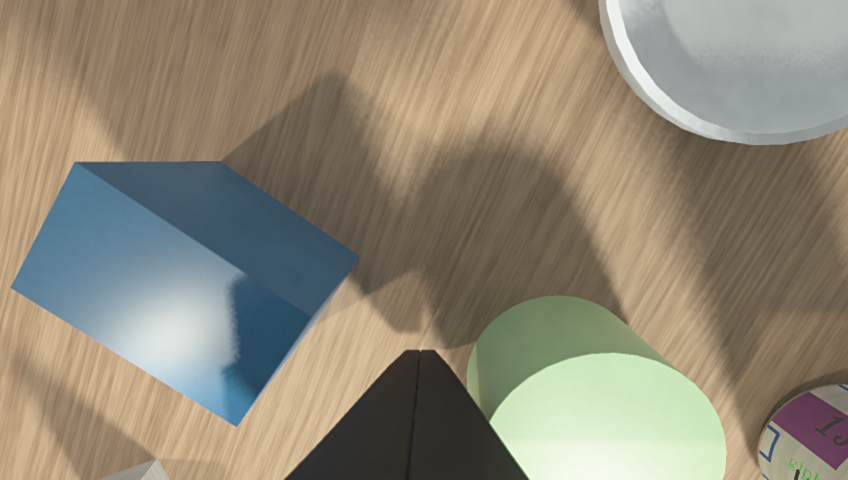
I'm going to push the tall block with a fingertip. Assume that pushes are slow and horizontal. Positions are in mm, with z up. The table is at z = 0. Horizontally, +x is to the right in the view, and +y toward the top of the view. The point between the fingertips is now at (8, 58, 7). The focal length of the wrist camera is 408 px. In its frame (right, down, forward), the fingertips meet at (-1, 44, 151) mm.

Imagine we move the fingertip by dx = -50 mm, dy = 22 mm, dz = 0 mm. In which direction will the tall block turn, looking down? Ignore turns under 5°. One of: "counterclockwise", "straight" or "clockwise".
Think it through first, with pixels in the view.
The push goes from (420, 357) to (281, 298).
In the view, it goes mostly left.
The center of mass is at (226, 268). Projected to the push's height, it's at (258, 251).
The push's line passes below the center of mass.
Pushing left, below the center of mass, turns it clockwise.
Answer: clockwise
